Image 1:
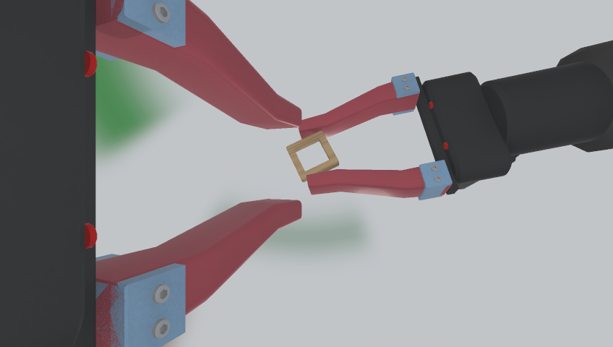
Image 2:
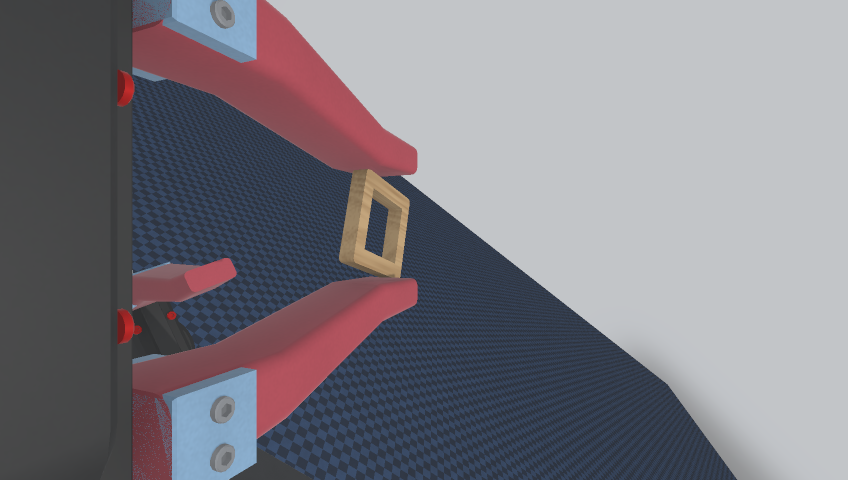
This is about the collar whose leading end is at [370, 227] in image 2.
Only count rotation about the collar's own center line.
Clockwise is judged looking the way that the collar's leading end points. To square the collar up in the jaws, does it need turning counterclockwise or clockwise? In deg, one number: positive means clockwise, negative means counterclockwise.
-15
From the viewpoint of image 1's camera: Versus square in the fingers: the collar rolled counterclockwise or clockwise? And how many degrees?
counterclockwise, 15°
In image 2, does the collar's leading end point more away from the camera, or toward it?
away
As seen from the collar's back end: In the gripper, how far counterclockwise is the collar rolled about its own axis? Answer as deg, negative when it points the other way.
-15
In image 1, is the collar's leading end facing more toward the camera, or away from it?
toward
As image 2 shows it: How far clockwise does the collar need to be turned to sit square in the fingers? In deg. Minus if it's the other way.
-15
